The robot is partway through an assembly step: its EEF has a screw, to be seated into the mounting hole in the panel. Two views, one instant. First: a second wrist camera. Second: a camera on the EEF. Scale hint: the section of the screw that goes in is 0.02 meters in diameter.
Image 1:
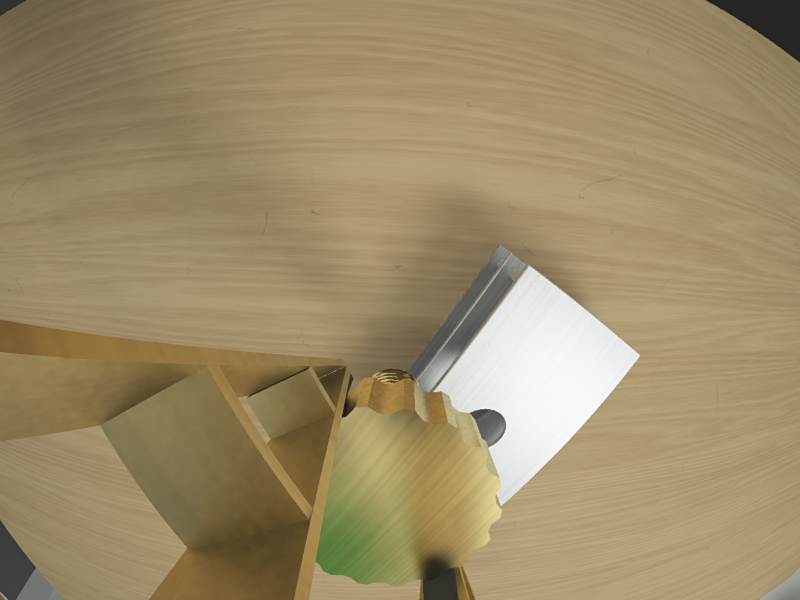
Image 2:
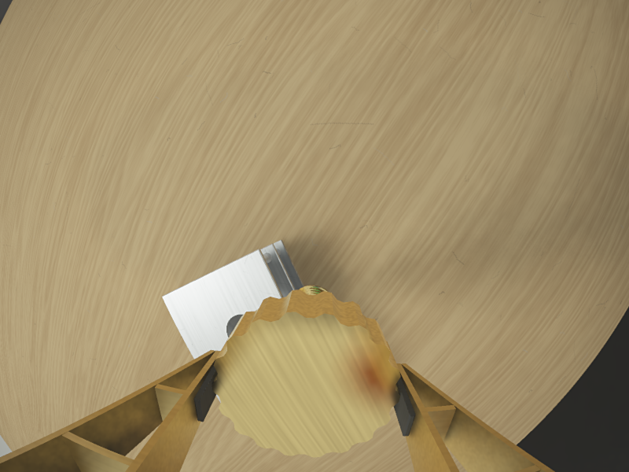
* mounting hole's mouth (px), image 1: (480, 430)
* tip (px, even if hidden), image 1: (393, 393)
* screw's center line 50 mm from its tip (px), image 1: (385, 476)
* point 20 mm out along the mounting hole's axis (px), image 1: (492, 464)
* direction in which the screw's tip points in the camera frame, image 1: [0.02, -0.15, 0.99]
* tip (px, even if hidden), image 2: (312, 305)
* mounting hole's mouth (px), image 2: (244, 333)
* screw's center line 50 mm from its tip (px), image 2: (307, 369)
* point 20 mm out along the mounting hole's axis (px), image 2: (226, 351)
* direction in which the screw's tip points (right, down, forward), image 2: [0.02, -0.15, 0.99]
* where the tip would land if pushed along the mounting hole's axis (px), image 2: (313, 303)
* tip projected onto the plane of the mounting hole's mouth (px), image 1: (392, 389)
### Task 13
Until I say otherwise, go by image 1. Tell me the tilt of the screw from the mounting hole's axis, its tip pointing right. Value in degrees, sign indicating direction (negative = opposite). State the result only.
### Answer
1
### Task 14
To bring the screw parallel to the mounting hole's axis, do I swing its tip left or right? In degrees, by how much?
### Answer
left, 1 degree
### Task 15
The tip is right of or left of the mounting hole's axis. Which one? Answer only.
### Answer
left
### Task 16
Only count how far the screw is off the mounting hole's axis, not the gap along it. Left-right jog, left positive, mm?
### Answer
-28.4 mm
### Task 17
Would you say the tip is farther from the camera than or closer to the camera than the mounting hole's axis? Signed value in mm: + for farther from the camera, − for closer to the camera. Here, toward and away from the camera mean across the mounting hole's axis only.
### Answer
-26.6
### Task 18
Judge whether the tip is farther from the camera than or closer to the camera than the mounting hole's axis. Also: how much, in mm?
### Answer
closer, 26.6 mm
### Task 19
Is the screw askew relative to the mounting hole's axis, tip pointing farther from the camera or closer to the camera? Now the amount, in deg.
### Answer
farther, 10 degrees
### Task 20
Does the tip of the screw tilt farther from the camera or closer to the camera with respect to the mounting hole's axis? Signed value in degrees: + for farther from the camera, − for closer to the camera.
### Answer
10
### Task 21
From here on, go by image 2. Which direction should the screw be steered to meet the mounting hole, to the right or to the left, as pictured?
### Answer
It should be steered to the left.
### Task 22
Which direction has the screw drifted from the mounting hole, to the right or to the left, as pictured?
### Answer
It has drifted to the right.
